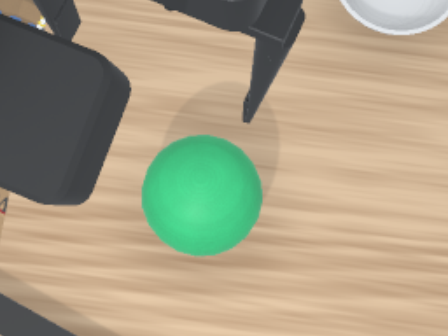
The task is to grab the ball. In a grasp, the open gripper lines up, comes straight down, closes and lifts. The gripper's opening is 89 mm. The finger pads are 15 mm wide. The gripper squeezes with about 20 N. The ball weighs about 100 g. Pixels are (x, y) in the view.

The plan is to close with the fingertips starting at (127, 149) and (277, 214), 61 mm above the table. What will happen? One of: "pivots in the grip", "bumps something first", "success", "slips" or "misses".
slips
